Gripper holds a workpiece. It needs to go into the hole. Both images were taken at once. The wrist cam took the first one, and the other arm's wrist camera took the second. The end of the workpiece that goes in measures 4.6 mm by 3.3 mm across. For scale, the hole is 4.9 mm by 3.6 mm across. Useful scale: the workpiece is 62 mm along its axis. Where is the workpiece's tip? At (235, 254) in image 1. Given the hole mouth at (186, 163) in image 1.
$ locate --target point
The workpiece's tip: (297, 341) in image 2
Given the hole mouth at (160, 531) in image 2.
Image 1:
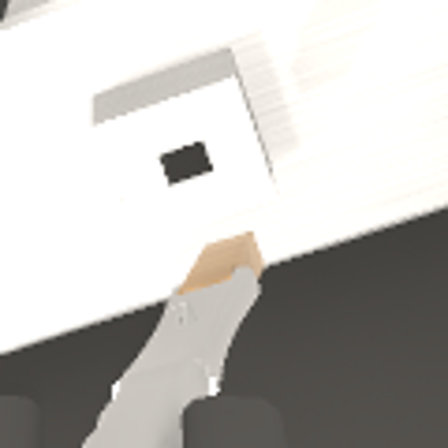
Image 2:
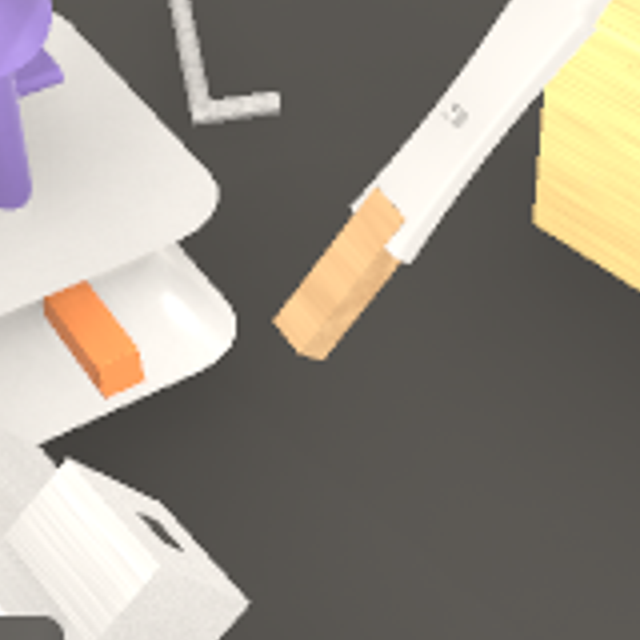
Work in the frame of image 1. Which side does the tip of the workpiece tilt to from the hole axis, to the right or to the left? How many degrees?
11 degrees right
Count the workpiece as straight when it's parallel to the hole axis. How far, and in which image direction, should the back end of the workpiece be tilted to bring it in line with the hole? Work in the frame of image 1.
11° to the right
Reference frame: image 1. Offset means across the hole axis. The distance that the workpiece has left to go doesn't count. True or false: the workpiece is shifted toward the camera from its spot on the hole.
False
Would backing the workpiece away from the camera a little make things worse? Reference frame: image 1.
Yes
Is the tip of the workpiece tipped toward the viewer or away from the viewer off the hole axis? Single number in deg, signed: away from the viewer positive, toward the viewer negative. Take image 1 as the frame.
12
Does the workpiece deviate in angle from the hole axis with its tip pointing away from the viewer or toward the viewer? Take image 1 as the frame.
Away
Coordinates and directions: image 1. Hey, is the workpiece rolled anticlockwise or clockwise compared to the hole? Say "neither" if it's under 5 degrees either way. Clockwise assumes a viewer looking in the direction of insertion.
neither
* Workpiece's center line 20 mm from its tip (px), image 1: (200, 321)
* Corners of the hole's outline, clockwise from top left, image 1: (157, 155), (202, 139), (214, 170), (169, 186)
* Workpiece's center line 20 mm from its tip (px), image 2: (436, 162)
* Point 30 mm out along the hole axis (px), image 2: (377, 274)
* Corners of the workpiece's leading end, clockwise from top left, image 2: (273, 321), (296, 328), (322, 361), (298, 354)
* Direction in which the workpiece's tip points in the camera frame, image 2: [-0.60, 0.69, 0.40]
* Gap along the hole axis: 20.9 mm
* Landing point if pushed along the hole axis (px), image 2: (151, 514)
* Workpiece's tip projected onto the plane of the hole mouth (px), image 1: (221, 166)
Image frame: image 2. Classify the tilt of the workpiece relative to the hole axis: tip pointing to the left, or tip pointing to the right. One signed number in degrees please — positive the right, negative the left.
2
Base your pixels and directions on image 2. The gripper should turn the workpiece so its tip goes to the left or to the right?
So the tip goes to the left.
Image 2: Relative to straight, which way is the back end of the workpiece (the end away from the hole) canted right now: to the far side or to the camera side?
Camera side
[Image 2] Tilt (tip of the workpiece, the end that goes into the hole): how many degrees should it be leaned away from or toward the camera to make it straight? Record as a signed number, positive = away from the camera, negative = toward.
-16°
